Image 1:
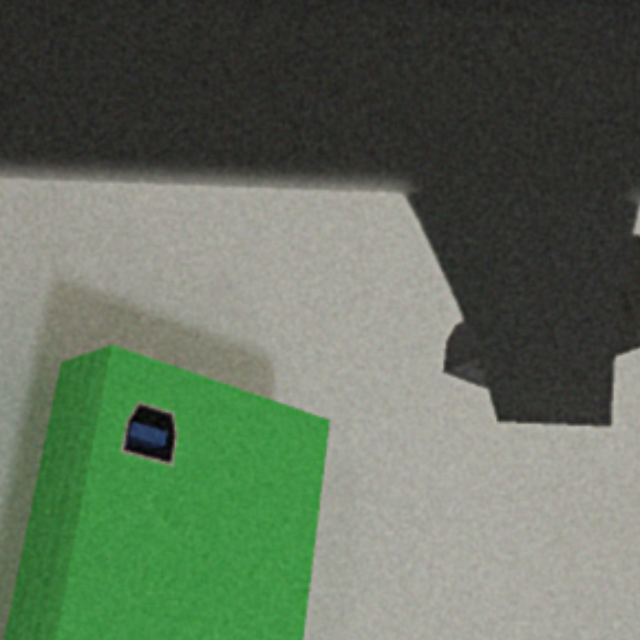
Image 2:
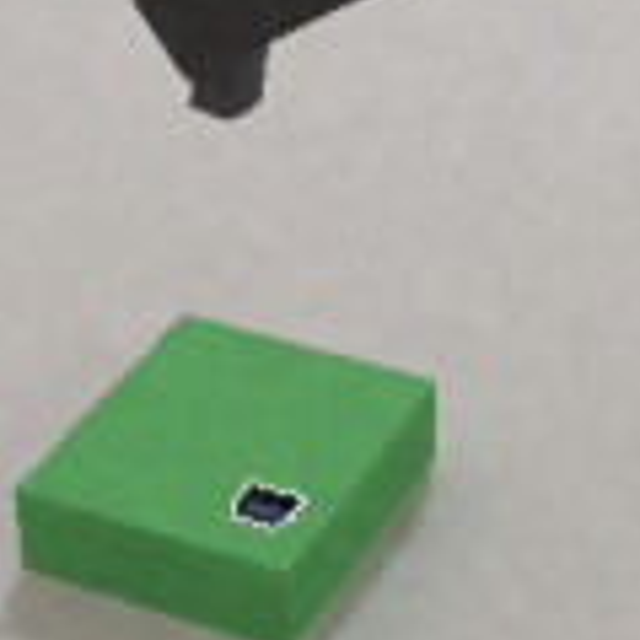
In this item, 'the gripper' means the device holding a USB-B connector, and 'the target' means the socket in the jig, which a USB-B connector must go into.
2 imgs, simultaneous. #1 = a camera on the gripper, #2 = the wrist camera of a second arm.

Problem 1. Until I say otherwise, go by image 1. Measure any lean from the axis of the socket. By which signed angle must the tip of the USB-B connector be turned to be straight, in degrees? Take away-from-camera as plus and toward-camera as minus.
-7°
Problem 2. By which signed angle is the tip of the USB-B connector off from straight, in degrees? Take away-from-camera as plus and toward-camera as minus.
+7°
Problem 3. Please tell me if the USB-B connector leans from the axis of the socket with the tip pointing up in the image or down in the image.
Down
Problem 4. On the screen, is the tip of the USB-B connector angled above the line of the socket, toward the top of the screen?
No
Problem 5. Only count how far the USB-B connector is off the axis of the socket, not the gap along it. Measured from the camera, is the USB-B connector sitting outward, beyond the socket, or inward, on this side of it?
Outward
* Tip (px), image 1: [468, 356]
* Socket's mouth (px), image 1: [151, 432]
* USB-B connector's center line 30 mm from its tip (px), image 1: [629, 289]
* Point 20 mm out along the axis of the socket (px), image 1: [228, 412]
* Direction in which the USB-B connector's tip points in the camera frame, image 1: [-0.68, 0.26, 0.69]
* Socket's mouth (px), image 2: [265, 506]
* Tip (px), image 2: [221, 103]
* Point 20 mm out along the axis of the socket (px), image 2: [262, 393]
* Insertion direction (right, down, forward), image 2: [0.01, 0.83, 0.56]
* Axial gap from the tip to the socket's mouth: 65.6 mm
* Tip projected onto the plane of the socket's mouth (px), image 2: [236, 503]
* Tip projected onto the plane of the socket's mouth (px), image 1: [175, 431]
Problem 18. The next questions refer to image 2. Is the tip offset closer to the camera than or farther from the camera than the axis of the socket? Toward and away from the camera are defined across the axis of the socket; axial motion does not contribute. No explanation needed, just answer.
Farther
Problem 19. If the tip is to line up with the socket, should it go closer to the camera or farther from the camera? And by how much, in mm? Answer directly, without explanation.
Closer, 0.8 mm
